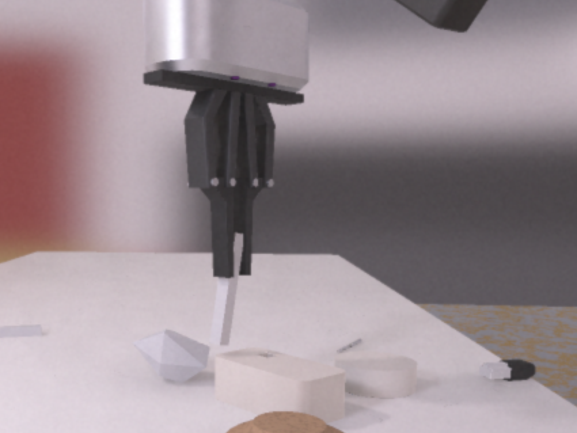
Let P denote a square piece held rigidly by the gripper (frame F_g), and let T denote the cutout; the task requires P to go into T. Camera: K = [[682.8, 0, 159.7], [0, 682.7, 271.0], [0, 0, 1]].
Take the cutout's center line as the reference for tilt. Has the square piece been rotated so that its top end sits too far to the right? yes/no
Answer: yes
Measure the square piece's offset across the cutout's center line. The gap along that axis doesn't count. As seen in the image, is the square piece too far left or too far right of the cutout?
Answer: Too far left
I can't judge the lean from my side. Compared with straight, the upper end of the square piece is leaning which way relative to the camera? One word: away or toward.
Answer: away
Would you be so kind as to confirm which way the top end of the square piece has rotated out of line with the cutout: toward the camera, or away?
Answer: Away
